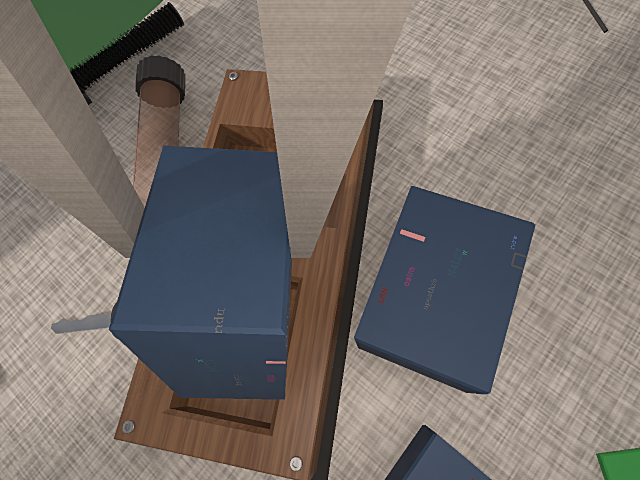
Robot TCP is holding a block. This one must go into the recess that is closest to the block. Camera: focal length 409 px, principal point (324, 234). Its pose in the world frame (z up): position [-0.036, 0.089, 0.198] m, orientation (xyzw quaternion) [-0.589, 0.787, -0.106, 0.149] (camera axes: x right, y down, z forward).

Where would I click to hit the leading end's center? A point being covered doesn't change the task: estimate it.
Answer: (241, 327)

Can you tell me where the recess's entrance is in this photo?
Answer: (234, 342)

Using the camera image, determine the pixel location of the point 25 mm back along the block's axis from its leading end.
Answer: (235, 301)

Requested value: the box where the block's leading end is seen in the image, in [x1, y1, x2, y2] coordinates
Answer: [184, 268, 289, 397]

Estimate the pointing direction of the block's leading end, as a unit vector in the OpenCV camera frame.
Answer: [-0.08, 0.54, 0.84]

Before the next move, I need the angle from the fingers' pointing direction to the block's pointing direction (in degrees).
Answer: 5

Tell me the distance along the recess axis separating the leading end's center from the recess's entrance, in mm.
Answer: 12.8

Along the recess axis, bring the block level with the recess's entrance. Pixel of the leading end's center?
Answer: (250, 331)

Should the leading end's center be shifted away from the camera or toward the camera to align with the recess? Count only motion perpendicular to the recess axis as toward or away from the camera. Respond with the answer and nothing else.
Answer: away

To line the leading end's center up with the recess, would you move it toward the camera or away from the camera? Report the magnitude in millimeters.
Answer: 4.8 mm away

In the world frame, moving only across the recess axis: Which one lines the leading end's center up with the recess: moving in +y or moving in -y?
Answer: +y

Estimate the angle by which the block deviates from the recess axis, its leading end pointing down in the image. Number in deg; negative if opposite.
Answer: 15

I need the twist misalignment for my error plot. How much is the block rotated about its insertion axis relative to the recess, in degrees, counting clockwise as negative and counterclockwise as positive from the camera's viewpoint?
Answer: 10°

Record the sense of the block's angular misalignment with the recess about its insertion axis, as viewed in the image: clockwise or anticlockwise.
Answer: anticlockwise

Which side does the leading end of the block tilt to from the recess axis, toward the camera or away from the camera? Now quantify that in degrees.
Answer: 6° away

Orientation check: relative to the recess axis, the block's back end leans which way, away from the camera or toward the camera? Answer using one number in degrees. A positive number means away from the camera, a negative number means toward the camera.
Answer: -6

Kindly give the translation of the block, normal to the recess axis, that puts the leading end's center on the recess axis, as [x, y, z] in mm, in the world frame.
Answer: [-2.6, 7.6, 0.0]

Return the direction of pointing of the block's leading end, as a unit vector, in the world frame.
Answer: [-0.16, 0.24, -0.96]

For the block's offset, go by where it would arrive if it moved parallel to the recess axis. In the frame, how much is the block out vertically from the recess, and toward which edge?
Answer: 6.4 mm, toward the top edge

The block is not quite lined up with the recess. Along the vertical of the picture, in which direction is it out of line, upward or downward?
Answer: Upward

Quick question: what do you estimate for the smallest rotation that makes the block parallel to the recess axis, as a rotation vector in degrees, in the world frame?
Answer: [-14, -9, 0]

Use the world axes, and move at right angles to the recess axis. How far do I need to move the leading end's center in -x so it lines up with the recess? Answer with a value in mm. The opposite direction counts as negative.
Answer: 2.6
